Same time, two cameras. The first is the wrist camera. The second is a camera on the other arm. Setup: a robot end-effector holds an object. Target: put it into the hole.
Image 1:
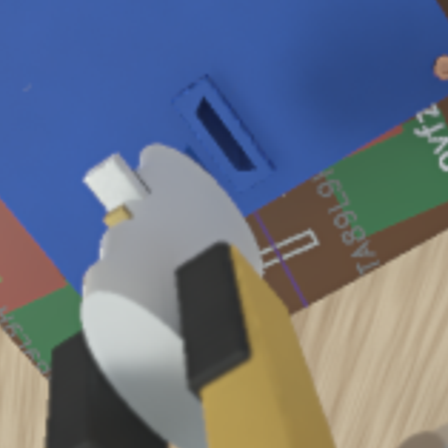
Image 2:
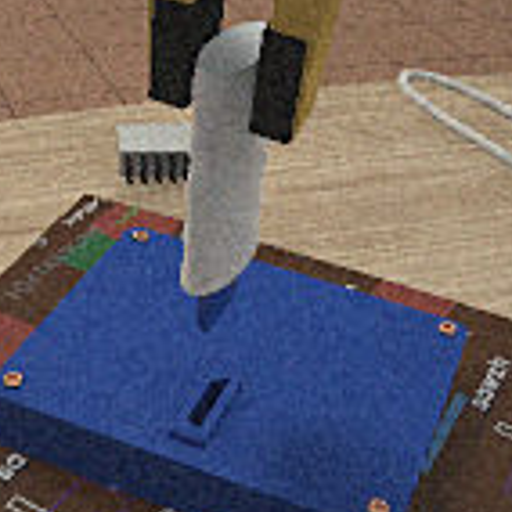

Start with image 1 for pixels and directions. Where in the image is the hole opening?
(223, 137)
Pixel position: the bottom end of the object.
(210, 186)
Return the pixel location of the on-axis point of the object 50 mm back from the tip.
(173, 337)
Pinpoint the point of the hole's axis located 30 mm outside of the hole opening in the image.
(208, 195)
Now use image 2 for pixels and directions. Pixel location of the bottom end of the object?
(215, 310)
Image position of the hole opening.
(207, 401)
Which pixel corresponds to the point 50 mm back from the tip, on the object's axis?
(234, 96)
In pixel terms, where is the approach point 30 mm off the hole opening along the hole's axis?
(217, 295)
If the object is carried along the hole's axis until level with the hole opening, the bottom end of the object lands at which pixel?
(206, 401)
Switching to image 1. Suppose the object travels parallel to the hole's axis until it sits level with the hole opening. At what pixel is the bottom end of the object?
(223, 138)
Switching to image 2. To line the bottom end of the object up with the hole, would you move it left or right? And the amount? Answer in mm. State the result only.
right, 0.1 mm
